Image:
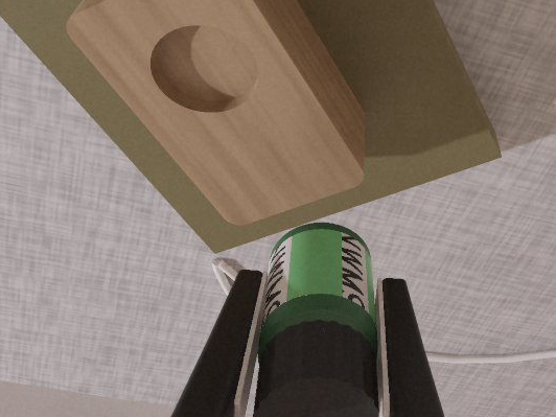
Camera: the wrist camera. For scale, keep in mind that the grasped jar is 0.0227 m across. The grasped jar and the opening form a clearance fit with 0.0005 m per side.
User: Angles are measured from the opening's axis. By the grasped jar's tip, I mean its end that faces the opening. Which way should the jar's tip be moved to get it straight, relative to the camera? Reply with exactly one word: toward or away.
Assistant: toward
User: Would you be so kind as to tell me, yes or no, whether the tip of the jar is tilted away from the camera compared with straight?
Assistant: Yes
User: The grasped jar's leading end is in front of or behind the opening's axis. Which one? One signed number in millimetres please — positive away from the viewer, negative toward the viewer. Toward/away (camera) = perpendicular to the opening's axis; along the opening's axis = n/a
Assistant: +30.5
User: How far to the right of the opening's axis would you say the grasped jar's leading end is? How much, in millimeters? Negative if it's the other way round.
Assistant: +32.8
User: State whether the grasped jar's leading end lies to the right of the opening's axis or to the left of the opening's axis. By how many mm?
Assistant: right, 32.8 mm
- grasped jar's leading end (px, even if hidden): (320, 257)
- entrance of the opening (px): (204, 70)
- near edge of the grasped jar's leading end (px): (328, 224)
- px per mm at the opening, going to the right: 4.6
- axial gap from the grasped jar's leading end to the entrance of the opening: 21.1 mm
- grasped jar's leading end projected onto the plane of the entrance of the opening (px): (325, 189)
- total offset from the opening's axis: 44.8 mm
